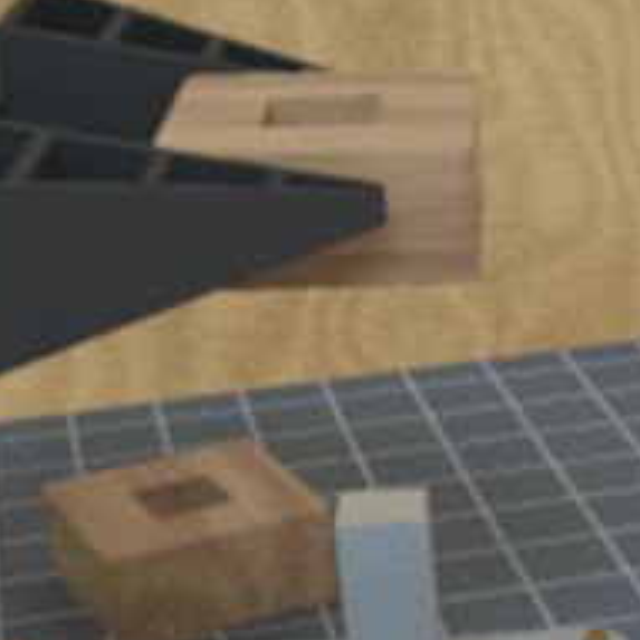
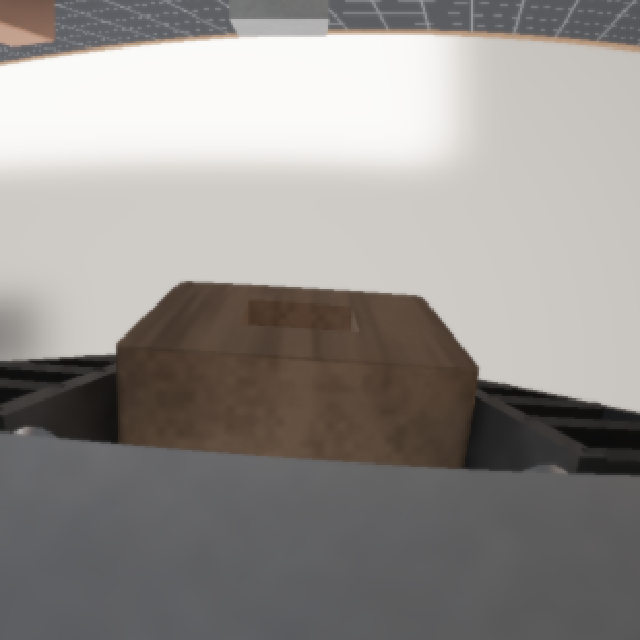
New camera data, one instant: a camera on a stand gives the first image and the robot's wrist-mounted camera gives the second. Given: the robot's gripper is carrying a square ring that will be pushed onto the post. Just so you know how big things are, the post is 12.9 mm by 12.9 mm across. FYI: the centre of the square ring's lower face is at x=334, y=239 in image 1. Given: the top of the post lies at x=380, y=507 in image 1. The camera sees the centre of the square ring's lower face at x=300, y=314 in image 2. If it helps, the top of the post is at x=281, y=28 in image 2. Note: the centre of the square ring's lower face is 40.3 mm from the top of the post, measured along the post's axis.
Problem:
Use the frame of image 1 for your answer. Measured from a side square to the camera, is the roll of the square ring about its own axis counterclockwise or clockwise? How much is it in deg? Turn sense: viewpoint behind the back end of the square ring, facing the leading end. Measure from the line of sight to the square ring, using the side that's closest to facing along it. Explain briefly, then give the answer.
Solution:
Across its leading end, its midline runs from x=185, y=244 to x=482, y=234
Square to the camera, that would run from x=184, y=249 to x=482, y=229
So it's rolled about 6° clockwise
Answer: 6 deg clockwise
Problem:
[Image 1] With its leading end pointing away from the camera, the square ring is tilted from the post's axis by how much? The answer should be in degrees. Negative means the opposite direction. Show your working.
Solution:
Leading end at x=334, y=239
10 mm back along its center line: x=328, y=170
If it were straight, that would be at x=327, y=169
The difference has a component of 0.6 px closer to the camera
At about 1.82 px/mm, that's 0.6 / 1.82 = 0.3 mm
Its back end leans asin(0.3 / 10) = 2° that way, so its leading end points farther from the camera
Answer: 2
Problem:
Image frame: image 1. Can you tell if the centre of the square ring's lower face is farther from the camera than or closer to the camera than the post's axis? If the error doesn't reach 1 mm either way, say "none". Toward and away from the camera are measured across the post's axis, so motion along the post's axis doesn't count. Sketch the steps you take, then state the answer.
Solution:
Image 1: leading end at x=334, y=239, post at x=380, y=507
Image 2: leading end at x=300, y=314, post at x=281, y=28
Let g be the gap along the axis, d the offset away from image 1's camera, and s the offset to the right in image 1
s ≈ -2.6 mm
In image 1 it looks 38.4 mm out along the axis: 0.92 g + 0.39 d = 38.4
In image 2 it looks 3.0 mm across the axis (right is positive): 0.99 d + 0.14 s = 3.0
Solving: g = 40.3 mm, d = 3.4 mm
Answer: Farther
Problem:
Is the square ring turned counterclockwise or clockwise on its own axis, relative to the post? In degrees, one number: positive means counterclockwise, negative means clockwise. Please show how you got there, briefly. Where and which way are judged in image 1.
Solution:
Across its leading end, its midline runs from x=185, y=244 to x=482, y=234
Matched to the post, that would run from x=185, y=244 to x=482, y=234
So it's rolled about 0°
Answer: 0
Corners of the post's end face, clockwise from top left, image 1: x=340, y=492, x=425, y=488, x=422, y=522, x=334, y=526
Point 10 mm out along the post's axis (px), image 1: x=374, y=444
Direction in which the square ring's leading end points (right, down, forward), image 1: [0.01, 0.87, 0.49]
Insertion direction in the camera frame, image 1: [0.03, 0.88, 0.47]
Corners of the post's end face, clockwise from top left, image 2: x=229, y=18, x=329, y=18, x=326, y=37, x=239, y=37
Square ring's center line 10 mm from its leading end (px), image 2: x=295, y=382
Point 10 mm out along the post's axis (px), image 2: x=281, y=97
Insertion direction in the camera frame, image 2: [0.00, -0.96, -0.29]
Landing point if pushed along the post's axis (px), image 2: x=303, y=23
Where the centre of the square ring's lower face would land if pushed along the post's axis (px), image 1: x=362, y=500
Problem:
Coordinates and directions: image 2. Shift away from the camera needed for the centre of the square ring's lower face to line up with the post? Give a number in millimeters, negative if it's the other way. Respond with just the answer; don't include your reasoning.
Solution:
3.0
